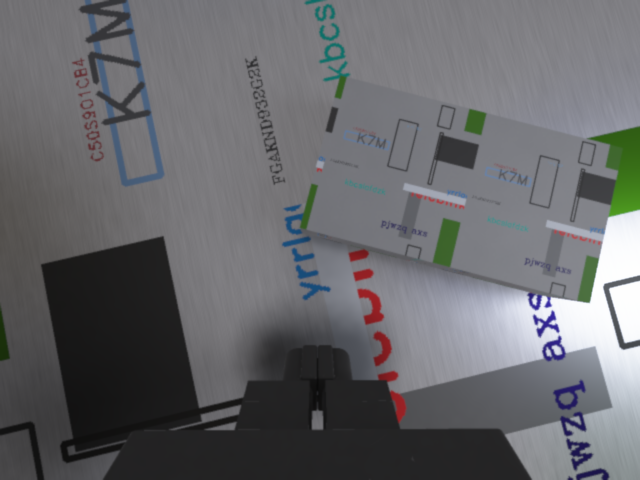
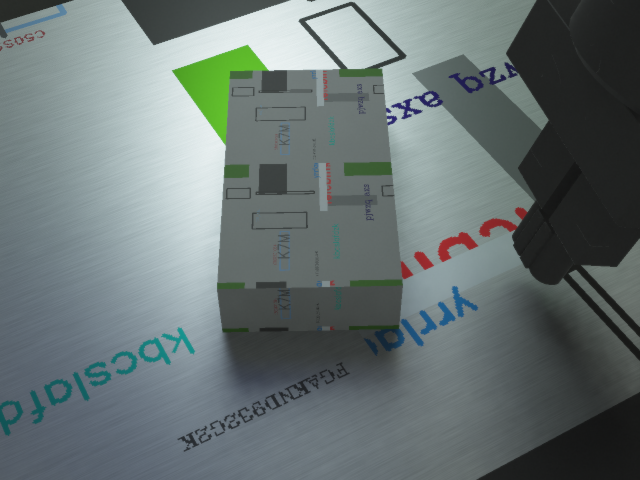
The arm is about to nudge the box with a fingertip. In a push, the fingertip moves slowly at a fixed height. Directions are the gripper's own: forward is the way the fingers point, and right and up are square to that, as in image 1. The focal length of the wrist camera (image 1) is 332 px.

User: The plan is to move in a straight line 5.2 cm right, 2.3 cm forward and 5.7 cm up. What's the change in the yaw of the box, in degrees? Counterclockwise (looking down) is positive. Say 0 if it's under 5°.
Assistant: 0
